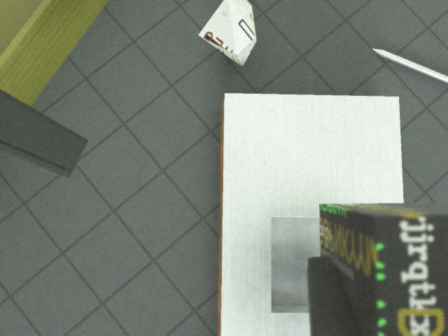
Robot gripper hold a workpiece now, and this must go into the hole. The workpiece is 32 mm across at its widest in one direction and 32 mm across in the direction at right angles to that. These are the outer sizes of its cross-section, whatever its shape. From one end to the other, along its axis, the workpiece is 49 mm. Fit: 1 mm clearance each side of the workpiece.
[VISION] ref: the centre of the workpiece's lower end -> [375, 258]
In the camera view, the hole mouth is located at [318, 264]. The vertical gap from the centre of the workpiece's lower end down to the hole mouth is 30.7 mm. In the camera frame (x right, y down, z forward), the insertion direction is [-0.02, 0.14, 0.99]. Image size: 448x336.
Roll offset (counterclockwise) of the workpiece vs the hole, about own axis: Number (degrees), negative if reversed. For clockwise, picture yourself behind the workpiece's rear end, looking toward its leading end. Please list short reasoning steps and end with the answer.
Across its leading end, its midline runs from [374, 204] to [377, 313]
Matched to the hole, that would run from [375, 204] to [375, 313]
So it's rolled about 1° counterclockwise
So: 1
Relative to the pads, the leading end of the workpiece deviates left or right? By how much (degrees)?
2 degrees right
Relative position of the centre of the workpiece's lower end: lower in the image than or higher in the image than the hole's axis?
Higher
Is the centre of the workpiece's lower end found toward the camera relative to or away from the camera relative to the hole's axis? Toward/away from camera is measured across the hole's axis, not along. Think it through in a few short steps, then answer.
Leading end at [375, 258], hole at [318, 264]
Gap along the axis ≈ 30.7 mm
Pushed straight in, it lands at [344, 252]
Its miss has a component of 22.3 px away from the camera
Scale that way ≈ 2.78 px/mm
Offset = 22.3 / 2.78 = 8.0 mm
So: Away
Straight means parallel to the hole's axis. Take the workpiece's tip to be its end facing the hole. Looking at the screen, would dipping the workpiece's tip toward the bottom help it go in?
Yes
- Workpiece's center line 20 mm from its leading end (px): [402, 273]
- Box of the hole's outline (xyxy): [271, 216, 366, 313]
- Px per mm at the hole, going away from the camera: 2.8
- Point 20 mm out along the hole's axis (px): [333, 270]
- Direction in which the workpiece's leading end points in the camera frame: [0.03, 0.04, 1.00]
